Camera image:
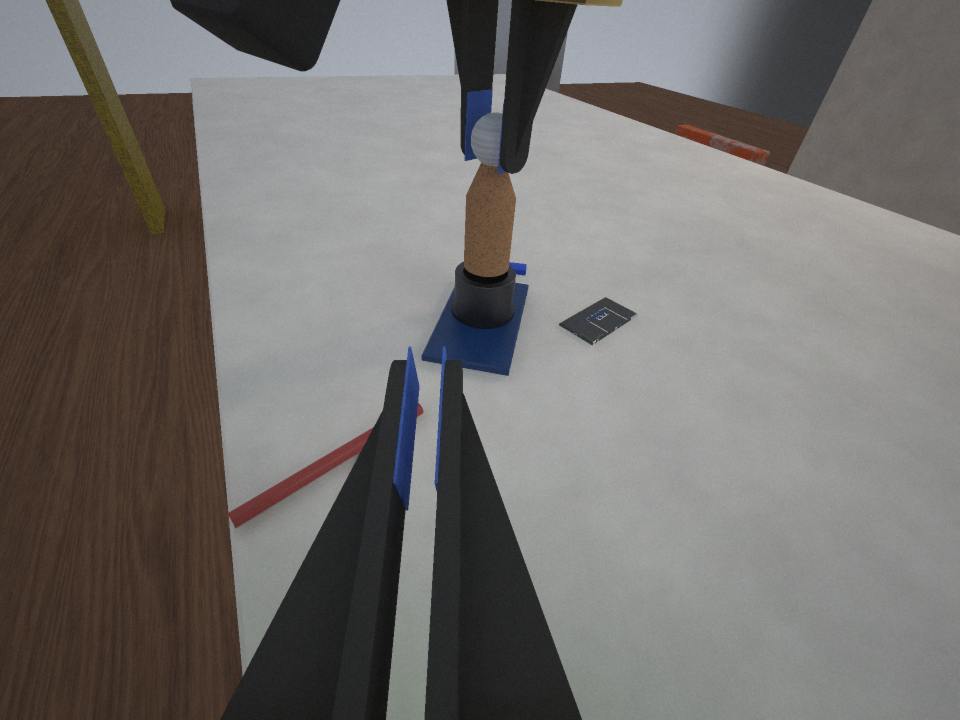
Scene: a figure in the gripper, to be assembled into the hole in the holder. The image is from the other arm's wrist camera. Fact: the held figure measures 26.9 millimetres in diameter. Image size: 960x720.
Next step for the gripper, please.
It's lined up and straight, so guide it straight in.
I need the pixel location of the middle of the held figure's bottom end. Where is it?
(486, 266)
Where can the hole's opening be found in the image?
(485, 272)
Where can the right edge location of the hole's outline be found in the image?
(508, 273)
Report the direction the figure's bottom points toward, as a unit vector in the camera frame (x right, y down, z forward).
[-0.05, 0.76, 0.65]
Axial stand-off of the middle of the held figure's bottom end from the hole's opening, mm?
4 mm
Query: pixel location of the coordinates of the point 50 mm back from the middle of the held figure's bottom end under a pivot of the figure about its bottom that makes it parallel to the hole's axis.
(492, 180)
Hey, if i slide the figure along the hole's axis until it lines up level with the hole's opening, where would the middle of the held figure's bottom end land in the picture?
(485, 272)
